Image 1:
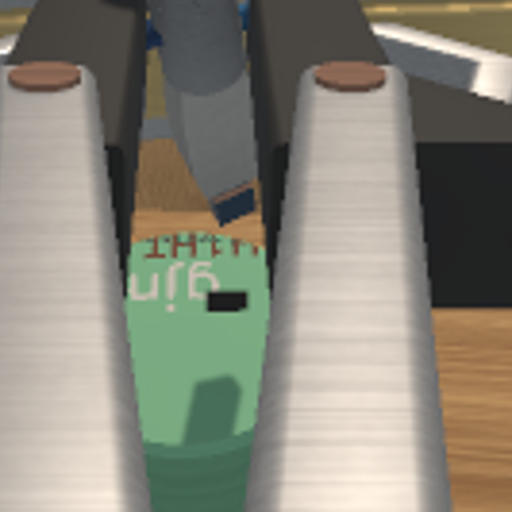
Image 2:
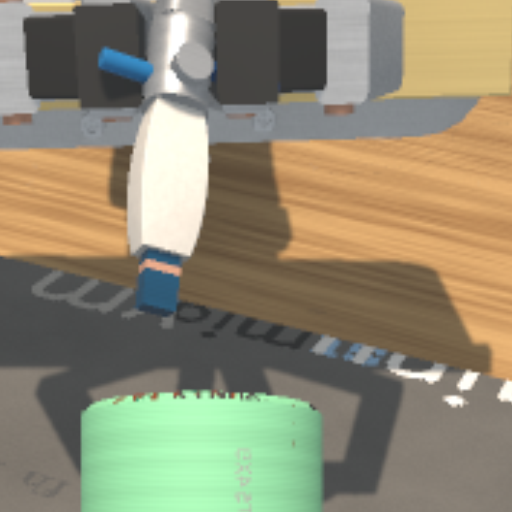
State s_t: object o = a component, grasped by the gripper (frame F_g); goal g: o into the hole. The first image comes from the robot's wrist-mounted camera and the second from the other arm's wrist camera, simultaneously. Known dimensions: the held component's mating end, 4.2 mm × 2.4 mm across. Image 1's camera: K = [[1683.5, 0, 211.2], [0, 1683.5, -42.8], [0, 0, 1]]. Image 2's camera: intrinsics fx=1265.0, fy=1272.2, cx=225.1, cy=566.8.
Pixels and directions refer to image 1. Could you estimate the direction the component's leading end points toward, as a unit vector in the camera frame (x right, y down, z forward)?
[0.12, 0.67, 0.74]
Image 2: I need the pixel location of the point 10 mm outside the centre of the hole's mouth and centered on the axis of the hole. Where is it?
x=165, y=318
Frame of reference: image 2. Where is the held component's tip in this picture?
x=155, y=310
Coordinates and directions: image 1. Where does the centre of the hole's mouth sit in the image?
x=227, y=300
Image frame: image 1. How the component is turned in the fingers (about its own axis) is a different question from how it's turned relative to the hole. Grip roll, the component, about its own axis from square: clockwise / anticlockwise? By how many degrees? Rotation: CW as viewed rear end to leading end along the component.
Unclear from this view: somewhere between 18 degrees anticlockwise and 48 degrees anticlockwise. A closer look or another angle would help.
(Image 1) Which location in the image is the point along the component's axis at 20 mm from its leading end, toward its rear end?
x=210, y=91
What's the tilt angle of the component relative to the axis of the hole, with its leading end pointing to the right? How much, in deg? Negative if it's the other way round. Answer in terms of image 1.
+5
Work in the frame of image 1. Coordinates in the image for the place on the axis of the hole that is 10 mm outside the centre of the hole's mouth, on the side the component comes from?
x=224, y=236
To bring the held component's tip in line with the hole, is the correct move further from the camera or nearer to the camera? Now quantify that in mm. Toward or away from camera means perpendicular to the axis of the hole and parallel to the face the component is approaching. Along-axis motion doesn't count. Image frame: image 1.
3 mm nearer
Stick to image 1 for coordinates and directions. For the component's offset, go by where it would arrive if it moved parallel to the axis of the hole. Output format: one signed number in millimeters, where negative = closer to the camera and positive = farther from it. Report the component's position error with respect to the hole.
3
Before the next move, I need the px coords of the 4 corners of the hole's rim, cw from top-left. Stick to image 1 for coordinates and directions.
x=205, y=291, x=248, y=290, x=249, y=310, x=205, y=311
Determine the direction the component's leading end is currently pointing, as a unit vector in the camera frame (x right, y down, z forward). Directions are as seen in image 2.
[-0.08, 0.98, -0.18]
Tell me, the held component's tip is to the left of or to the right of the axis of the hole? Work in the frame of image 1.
Right
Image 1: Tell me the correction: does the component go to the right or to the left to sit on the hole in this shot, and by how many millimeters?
To the left, 1 millimeter
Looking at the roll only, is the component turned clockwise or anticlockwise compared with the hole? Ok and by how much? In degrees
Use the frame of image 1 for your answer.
Hard to tell from this view: somewhere between 5 degrees anticlockwise and 35 degrees anticlockwise. I'd look again from closer, or from another side.
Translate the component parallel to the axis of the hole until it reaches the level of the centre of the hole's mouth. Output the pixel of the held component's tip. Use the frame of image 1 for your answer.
x=236, y=276
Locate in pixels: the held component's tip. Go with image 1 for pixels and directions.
x=233, y=210
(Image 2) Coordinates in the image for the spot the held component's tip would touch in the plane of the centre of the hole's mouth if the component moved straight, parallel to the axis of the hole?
x=155, y=400
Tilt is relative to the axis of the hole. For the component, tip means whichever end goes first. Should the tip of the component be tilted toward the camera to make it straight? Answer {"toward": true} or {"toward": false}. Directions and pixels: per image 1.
{"toward": true}
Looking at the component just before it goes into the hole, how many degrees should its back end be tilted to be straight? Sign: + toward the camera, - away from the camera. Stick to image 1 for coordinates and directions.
-9°
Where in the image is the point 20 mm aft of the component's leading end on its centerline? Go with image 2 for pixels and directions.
x=171, y=147
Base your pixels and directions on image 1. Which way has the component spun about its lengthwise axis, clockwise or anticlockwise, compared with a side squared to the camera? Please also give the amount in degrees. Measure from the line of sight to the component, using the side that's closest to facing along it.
Unclear from this view: probably between 2 degrees anticlockwise and 31 degrees anticlockwise. A closer look or another angle would help.
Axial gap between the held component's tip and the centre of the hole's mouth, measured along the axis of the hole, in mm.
10 mm
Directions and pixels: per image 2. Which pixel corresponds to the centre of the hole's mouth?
x=165, y=405
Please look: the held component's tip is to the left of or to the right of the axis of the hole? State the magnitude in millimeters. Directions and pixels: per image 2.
1 mm left
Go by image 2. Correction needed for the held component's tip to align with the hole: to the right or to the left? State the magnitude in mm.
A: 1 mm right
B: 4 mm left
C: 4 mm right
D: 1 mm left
A
